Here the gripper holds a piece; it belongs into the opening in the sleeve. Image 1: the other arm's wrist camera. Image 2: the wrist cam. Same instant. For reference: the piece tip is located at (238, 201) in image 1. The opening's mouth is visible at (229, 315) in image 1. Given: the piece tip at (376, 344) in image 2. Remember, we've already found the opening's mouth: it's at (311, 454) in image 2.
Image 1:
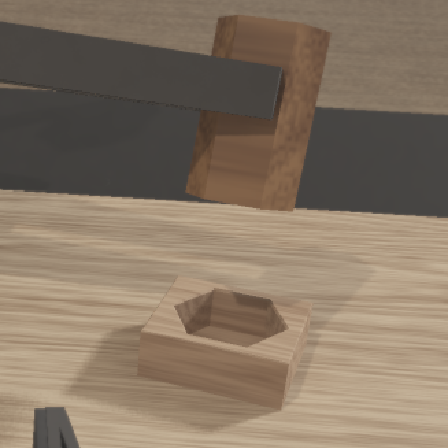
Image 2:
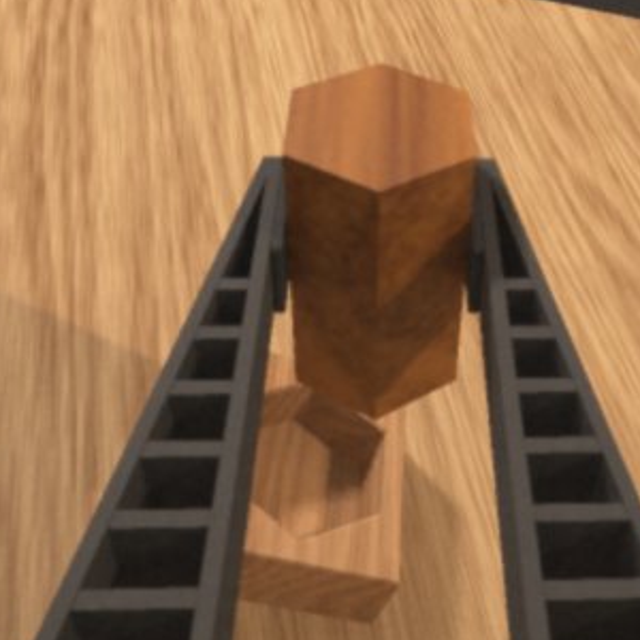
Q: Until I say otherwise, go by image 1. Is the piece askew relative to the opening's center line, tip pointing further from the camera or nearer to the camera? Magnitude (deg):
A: 19° nearer
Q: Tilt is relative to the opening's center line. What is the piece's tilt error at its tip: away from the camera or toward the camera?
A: The tip is off by 19° toward the camera.
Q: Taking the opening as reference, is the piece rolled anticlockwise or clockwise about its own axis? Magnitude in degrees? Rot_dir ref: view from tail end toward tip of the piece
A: 2° anticlockwise
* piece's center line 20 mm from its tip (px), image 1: (252, 131)
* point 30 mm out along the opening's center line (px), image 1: (241, 226)
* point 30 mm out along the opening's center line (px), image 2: (361, 363)
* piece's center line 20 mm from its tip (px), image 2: (378, 263)
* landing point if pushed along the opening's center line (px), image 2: (311, 461)
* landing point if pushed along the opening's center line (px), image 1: (224, 315)
